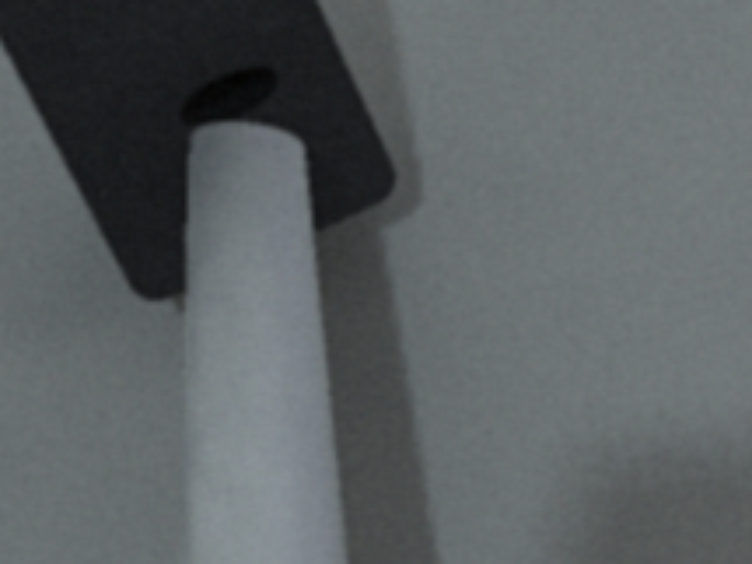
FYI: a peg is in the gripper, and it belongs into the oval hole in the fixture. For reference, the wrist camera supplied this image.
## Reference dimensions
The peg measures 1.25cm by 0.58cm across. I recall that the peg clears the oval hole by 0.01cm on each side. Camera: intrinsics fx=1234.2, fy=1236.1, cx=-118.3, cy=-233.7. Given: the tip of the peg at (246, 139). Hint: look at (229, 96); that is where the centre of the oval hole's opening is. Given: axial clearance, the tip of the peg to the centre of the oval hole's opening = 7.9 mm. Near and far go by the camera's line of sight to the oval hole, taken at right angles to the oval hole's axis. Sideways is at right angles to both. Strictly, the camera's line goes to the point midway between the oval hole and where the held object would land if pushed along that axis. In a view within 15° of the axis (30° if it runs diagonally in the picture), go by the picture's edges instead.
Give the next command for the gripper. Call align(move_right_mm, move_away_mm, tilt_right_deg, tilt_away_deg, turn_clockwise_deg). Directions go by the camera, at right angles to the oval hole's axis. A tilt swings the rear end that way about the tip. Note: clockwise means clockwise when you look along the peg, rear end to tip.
align(0.8, -0.8, 18, 0, -25)
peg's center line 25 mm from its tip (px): (252, 302)
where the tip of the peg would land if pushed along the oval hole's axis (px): (226, 105)
